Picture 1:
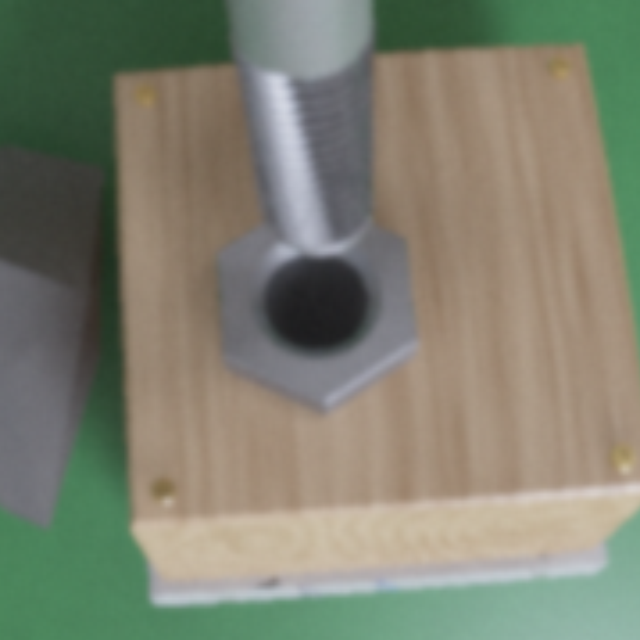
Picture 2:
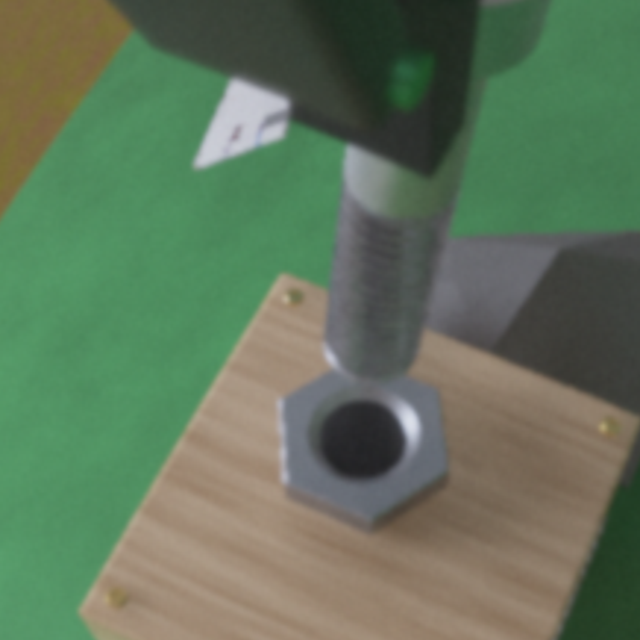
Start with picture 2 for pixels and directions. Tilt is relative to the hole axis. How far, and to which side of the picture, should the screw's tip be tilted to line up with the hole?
5° to the right
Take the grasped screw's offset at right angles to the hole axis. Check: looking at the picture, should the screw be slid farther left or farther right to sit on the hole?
Farther left
